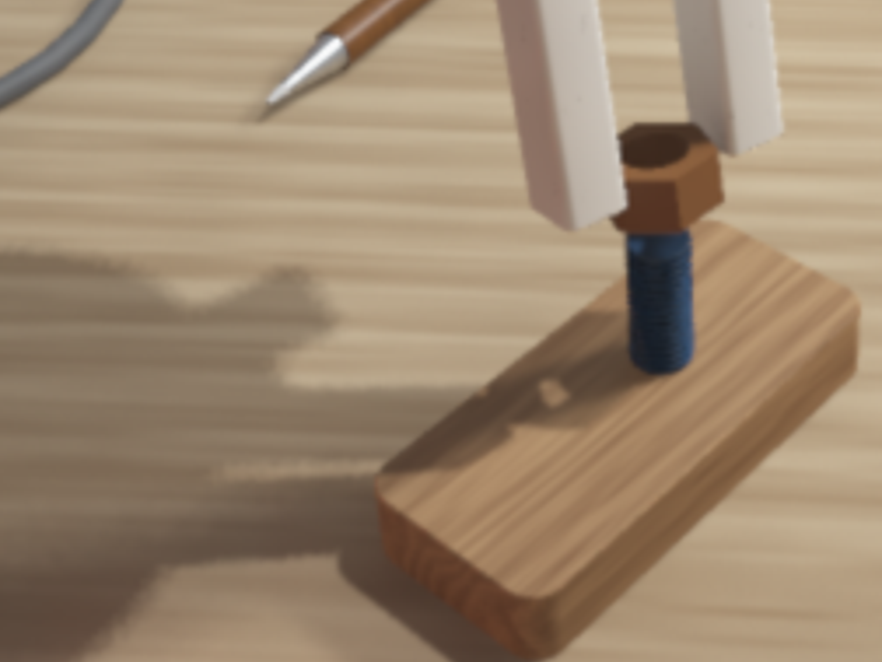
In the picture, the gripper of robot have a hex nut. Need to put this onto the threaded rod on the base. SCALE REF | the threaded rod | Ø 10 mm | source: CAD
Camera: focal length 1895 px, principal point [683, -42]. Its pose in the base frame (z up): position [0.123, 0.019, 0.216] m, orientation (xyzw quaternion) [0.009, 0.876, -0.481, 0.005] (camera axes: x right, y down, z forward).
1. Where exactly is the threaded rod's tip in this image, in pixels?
[657, 236]

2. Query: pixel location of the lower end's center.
[661, 203]

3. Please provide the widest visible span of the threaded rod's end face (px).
66

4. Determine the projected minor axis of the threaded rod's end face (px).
44

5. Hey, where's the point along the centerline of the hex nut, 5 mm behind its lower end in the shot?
[657, 172]

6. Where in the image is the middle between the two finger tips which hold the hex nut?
[659, 171]

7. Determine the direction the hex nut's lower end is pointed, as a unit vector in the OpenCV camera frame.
[0.11, 0.91, 0.39]

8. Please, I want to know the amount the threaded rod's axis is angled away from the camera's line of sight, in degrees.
49.3

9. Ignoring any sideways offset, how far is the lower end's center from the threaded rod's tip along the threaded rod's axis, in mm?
6 mm

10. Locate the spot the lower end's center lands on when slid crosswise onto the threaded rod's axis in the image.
[656, 202]

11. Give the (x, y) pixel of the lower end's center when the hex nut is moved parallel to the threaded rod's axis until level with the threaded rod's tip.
[662, 236]

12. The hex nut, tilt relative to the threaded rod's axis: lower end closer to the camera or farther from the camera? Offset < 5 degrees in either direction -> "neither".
closer

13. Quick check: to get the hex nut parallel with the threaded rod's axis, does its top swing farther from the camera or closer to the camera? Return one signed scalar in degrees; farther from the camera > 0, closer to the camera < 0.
-9.3

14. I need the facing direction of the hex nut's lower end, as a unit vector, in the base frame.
[-0.09, 0.16, -0.98]

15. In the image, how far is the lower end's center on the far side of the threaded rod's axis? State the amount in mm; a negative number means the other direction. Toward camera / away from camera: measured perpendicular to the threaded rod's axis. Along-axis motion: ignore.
0

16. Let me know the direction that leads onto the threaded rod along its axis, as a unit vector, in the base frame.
[0.00, 0.00, -1.00]

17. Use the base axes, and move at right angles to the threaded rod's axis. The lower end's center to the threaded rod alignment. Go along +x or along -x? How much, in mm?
1 mm +x
